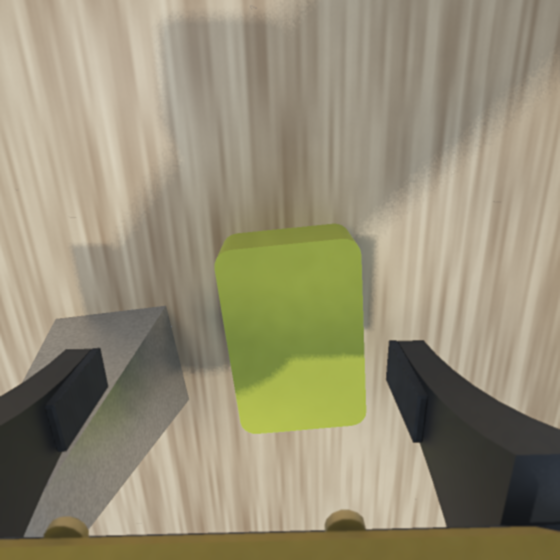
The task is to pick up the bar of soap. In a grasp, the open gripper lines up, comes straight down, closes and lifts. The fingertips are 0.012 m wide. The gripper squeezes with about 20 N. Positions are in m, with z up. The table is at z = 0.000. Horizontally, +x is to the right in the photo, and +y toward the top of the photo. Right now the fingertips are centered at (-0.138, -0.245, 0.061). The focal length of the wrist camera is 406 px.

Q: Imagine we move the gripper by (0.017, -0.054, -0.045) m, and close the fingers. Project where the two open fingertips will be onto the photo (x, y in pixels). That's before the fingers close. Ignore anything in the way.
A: (208, 417) and (388, 412)

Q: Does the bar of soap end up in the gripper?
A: Yes.

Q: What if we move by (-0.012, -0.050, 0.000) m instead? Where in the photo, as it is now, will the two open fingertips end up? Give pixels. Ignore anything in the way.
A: (92, 504) and (334, 498)

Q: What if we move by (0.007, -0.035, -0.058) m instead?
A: (187, 361) and (360, 356)

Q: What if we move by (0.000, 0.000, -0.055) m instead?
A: (160, 289) and (351, 284)

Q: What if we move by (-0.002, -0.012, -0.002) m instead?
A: (106, 401) and (373, 394)

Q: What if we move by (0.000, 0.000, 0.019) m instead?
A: (71, 414) and (408, 405)

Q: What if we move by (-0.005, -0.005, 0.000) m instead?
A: (87, 381) and (364, 374)

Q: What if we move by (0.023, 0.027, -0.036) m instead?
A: (208, 236) and (438, 229)

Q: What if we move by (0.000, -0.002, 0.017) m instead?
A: (76, 416) and (405, 408)
